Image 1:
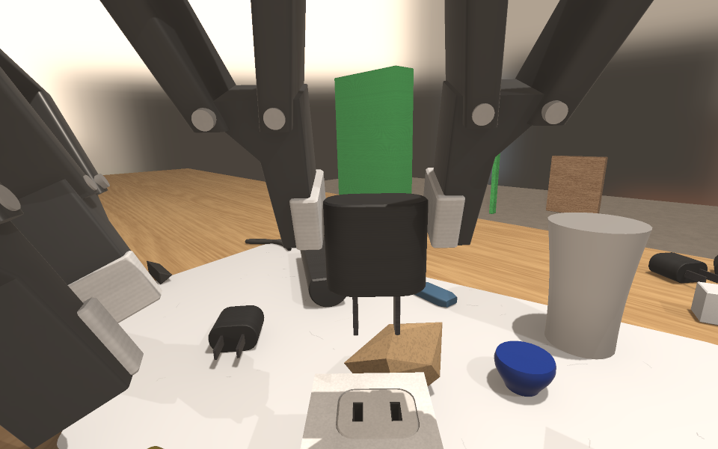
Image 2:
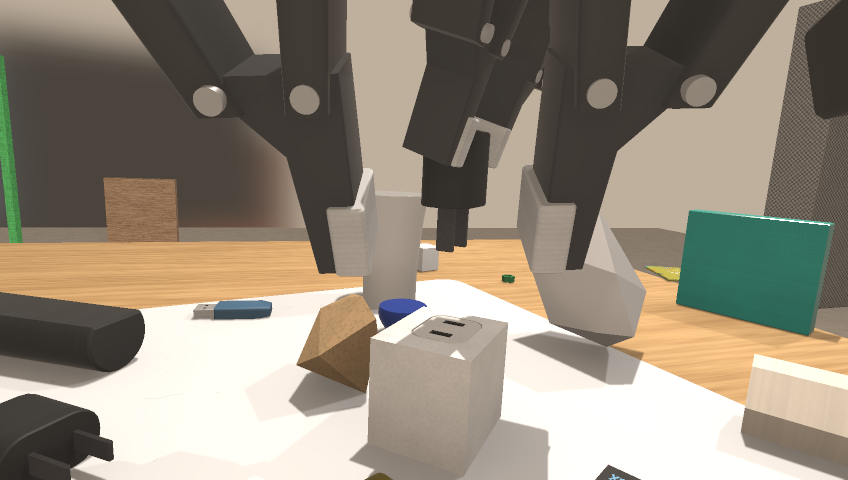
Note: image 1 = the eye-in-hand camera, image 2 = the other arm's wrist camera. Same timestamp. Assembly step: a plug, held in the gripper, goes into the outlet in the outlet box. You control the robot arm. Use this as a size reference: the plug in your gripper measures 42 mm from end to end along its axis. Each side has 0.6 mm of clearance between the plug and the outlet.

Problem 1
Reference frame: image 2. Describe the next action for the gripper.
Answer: It's lined up and straight, so push it straight in.
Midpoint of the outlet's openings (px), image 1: [376, 411]
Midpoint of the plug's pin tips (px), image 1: [376, 330]
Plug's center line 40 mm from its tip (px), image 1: [375, 205]
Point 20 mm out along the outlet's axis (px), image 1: [376, 359]
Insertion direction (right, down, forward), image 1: [0.02, 0.97, 0.25]
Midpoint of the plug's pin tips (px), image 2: [451, 248]
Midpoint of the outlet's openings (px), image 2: [447, 328]
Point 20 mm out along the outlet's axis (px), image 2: [450, 276]
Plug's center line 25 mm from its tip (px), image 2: [455, 179]
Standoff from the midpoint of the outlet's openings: 30 mm
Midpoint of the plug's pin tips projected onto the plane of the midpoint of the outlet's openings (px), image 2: [447, 328]
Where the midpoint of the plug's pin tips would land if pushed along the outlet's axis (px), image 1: [377, 410]

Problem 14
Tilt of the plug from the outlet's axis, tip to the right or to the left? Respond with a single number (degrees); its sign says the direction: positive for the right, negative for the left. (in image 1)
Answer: 0
